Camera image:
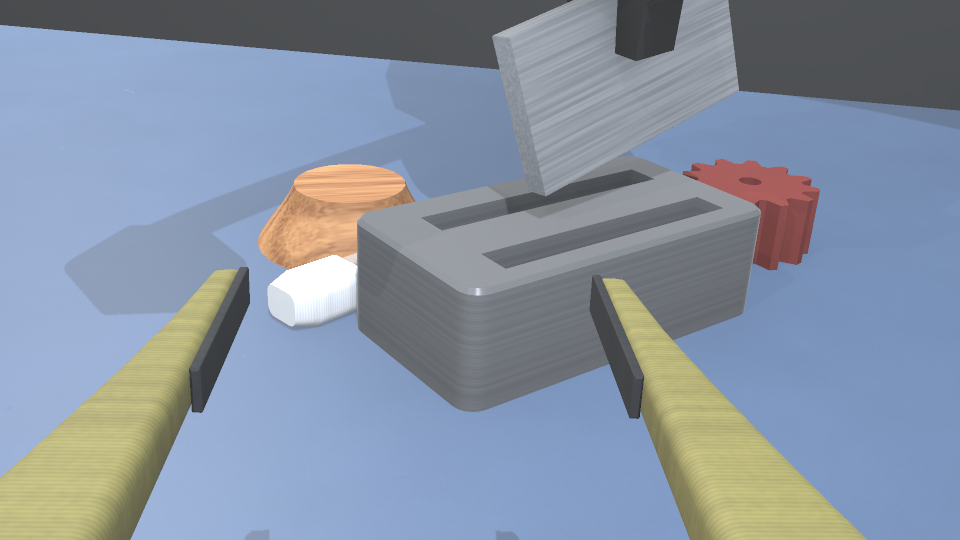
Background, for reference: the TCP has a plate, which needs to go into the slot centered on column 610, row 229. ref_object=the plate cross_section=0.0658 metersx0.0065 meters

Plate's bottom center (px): [638, 138]
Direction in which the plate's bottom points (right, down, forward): [0.23, 0.86, 0.46]
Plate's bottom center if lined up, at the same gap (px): [617, 166]
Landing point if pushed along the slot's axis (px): [632, 198]

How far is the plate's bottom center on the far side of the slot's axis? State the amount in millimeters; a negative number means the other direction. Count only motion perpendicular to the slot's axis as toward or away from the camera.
22

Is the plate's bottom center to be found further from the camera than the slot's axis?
Yes

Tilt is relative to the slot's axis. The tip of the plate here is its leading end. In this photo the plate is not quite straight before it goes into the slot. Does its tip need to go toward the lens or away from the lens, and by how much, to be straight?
Toward the lens, 6°

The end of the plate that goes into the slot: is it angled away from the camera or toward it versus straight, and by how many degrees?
Away from the camera, 6°
